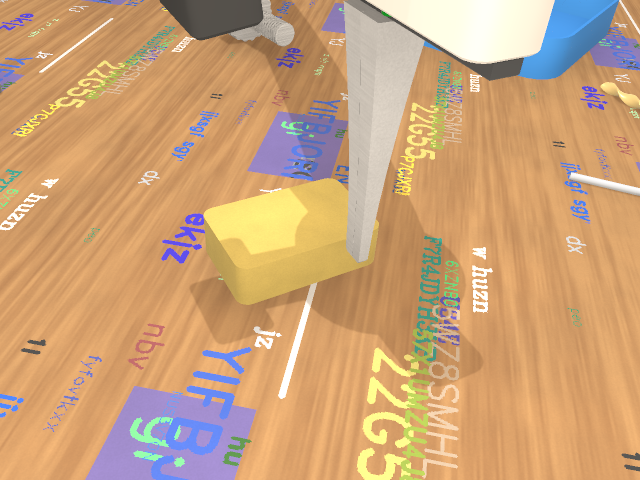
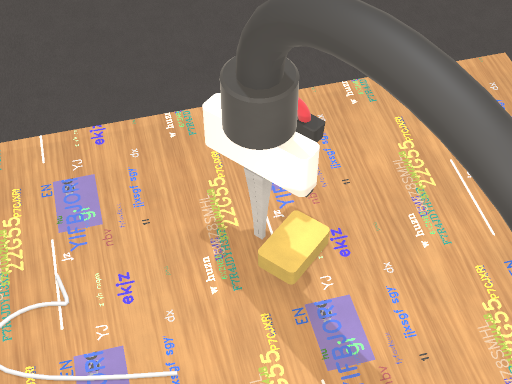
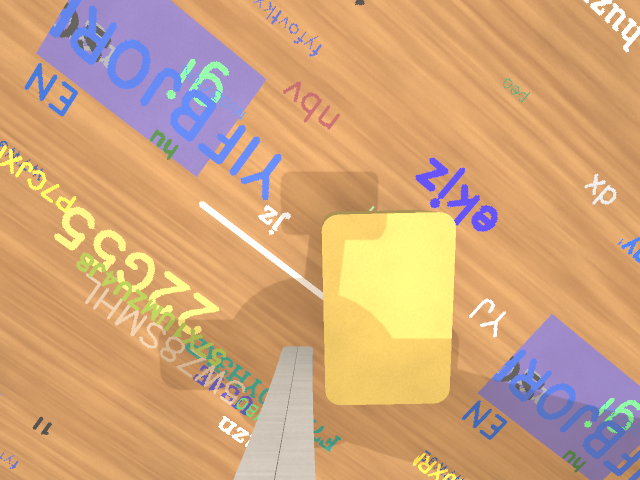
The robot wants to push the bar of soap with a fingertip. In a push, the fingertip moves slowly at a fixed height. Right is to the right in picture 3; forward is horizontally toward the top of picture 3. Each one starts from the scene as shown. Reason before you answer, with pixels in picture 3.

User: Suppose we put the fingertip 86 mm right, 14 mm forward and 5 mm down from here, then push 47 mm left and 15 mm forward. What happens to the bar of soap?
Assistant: Center of mass: (382, 303)
Path: (499, 315) to (390, 282)
Looking along the push, its line passes 11 mm right of the center of mass.
Pushing on the right turns it counterclockwise.
Answer: It slides, and turns counterclockwise by about 20° (seen from above).

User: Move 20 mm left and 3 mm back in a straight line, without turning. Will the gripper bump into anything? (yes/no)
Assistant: Path of the gripper's tip: (298, 351) to (250, 357)
Height above the table: 21 mm to 21 mm
Nothing is in the way.
Answer: no
